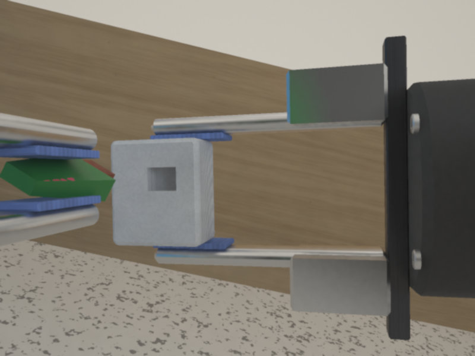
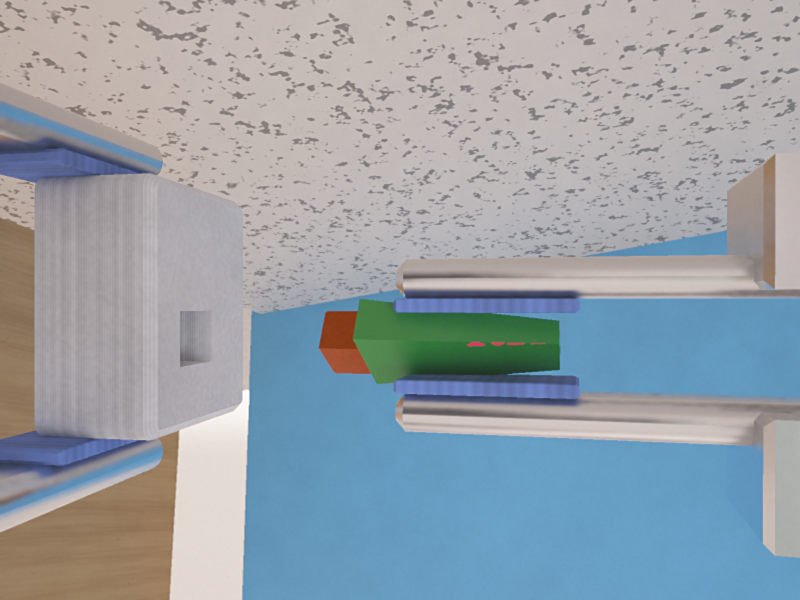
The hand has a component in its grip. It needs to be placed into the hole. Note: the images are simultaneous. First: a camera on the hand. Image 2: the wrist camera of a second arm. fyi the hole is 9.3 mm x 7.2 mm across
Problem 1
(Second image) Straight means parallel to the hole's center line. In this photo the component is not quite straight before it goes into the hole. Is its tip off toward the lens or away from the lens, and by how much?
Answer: Away from the lens, 2°

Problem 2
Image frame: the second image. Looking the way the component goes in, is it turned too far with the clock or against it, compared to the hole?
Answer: With it

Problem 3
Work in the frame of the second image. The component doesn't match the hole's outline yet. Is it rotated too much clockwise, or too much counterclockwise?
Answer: It's rotated too much clockwise.

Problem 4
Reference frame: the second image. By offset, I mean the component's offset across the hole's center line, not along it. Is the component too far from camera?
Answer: Yes

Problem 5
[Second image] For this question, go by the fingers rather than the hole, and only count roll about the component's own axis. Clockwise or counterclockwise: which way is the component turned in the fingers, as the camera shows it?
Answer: clockwise

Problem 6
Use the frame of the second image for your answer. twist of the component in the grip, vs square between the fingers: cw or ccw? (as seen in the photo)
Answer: cw
